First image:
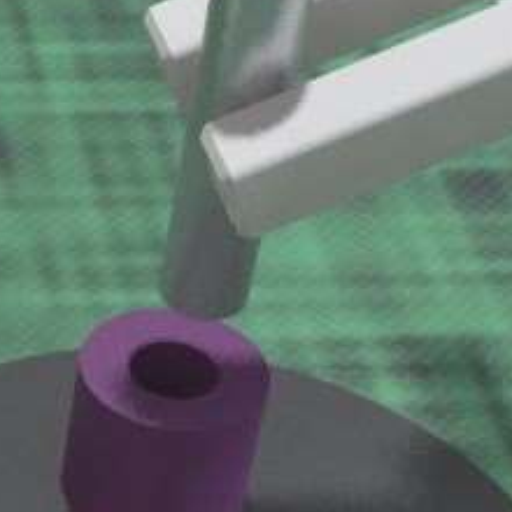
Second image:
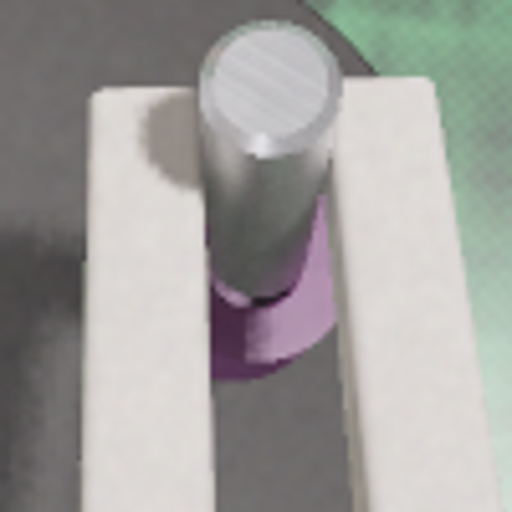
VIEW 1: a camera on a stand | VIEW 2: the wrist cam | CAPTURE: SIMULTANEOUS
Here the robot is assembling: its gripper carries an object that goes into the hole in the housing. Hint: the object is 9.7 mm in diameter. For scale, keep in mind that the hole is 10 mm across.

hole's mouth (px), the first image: (174, 367)
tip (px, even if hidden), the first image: (202, 295)
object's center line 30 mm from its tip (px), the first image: (244, 83)
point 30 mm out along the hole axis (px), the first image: (216, 148)
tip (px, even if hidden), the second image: (257, 250)
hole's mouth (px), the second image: (252, 259)
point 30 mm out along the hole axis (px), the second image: (296, 192)
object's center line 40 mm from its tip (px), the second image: (268, 115)
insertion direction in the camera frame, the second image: [-0.05, 0.25, 0.97]
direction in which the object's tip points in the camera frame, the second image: [0.05, 0.30, 0.95]
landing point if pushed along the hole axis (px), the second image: (244, 271)
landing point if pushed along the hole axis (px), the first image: (187, 372)
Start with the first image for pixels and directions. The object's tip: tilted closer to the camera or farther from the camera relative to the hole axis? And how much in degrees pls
farther, 7 deg
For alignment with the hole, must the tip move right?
no
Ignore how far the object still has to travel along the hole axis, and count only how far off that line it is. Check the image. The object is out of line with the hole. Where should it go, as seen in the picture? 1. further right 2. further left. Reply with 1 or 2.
2
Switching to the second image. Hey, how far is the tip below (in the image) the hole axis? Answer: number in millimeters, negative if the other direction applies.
1.2
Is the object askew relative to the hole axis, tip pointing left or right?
right
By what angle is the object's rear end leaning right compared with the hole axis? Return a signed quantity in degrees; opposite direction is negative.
-6
